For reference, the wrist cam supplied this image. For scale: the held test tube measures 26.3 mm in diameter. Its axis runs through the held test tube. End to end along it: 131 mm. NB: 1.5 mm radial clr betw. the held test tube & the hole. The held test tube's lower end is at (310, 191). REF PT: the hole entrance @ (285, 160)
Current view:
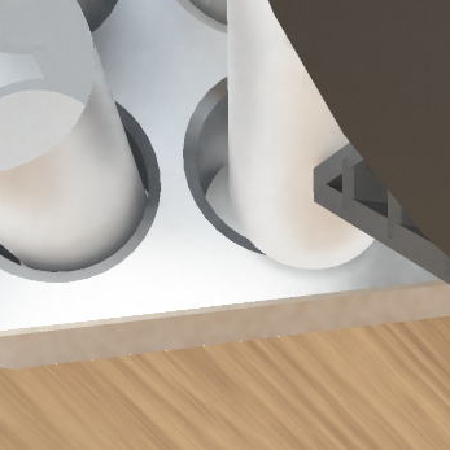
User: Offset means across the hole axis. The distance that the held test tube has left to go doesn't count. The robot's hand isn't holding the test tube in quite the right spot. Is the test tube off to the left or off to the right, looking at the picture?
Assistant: It's off to the right.
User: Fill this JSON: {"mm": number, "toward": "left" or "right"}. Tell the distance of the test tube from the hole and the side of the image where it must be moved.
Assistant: {"mm": 3.9, "toward": "left"}
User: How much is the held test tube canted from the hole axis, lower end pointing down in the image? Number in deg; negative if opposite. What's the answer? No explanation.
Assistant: 0
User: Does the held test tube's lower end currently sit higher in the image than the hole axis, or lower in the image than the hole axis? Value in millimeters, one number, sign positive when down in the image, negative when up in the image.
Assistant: 6.0
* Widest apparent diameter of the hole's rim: 179 px
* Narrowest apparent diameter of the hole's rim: 168 px
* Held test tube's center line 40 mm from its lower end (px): (327, 138)
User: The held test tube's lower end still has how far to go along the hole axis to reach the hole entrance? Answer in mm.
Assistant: Unclear from nearly end-on: about 0 to 8 mm. A side view would help.
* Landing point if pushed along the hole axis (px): (308, 196)
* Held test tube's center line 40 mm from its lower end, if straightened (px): (327, 138)
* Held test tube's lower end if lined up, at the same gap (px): (286, 154)
